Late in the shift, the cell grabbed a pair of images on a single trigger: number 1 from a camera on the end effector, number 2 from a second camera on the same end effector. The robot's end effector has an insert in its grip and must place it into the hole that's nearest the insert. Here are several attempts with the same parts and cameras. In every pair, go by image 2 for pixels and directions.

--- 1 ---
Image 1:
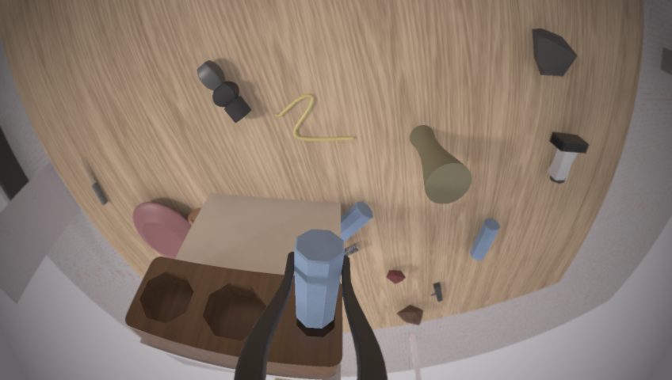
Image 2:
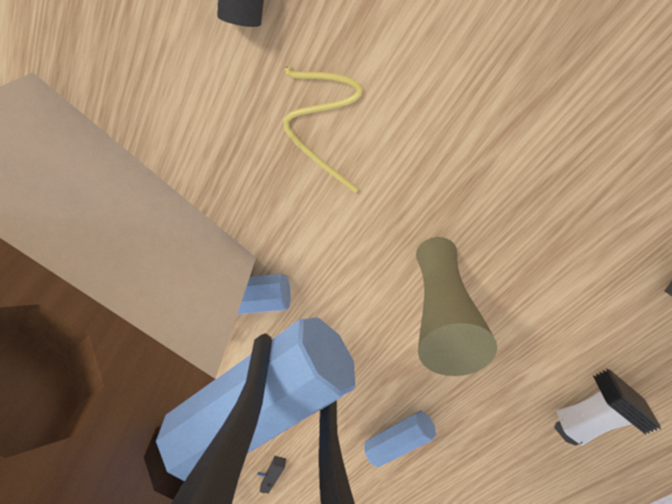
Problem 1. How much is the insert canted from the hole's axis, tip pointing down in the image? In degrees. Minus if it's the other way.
+3
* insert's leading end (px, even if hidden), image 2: [188, 445]
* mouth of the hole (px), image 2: [181, 458]

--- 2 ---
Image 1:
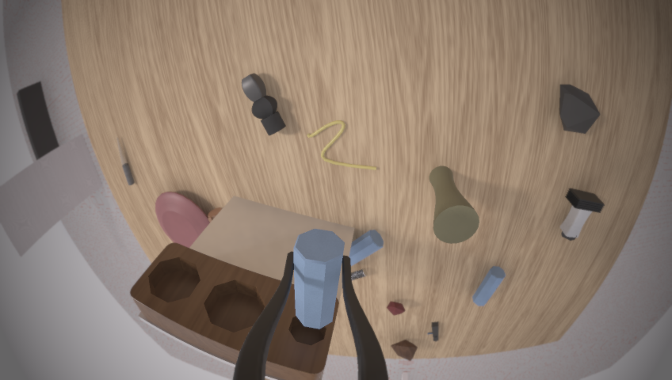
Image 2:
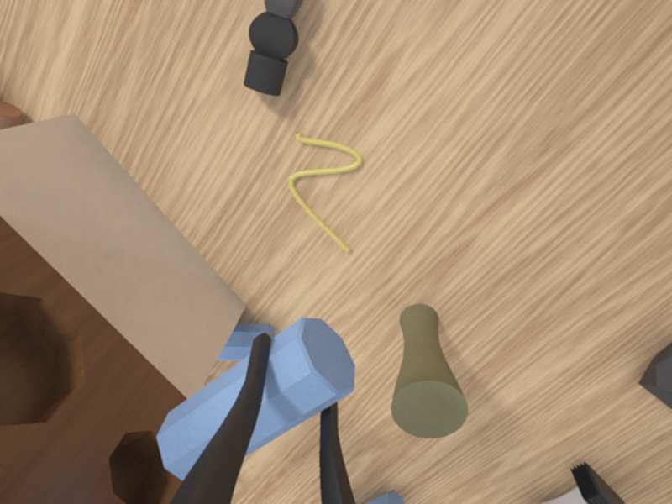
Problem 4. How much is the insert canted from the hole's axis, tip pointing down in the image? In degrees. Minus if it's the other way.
+4
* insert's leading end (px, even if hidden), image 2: [188, 445]
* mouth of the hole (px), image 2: [144, 468]

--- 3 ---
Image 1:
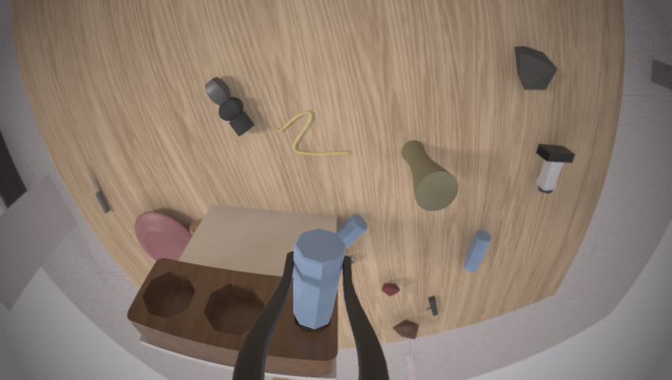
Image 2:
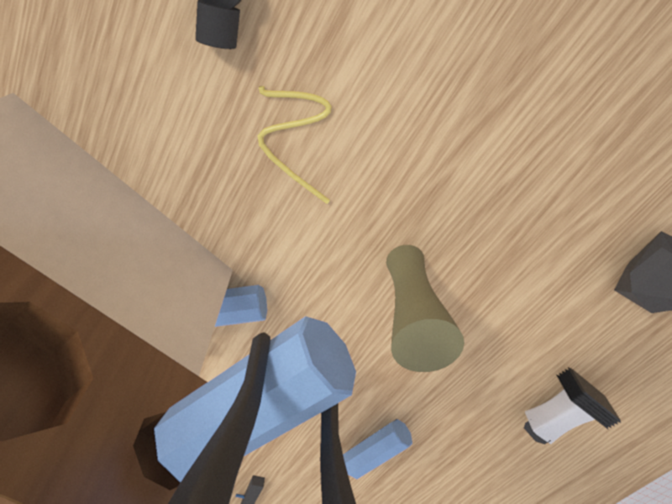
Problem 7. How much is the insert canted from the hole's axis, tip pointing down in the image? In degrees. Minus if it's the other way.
-1
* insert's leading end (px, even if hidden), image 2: [185, 443]
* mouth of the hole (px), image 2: [168, 448]
